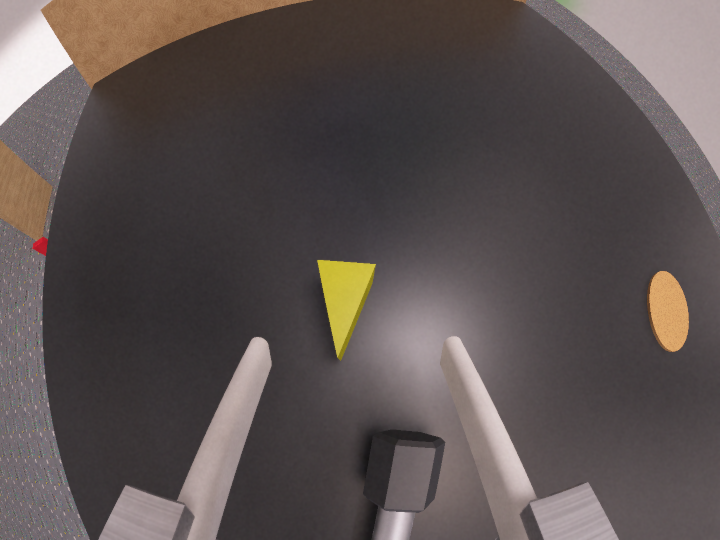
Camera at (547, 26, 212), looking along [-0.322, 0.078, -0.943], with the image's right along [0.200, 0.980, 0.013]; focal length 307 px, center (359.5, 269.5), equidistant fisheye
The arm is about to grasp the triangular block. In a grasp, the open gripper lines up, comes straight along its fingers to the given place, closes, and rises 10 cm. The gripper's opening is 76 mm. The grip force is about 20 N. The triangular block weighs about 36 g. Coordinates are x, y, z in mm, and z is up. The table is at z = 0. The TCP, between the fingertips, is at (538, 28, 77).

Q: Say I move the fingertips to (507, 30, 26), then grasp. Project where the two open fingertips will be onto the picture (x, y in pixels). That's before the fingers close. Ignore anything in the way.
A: (289, 309) and (410, 309)

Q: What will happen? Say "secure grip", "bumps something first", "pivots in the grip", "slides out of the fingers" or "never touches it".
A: secure grip

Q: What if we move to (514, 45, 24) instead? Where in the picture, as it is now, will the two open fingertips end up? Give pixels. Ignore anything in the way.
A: (314, 316) and (434, 315)

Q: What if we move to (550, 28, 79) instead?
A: (274, 378) and (447, 377)
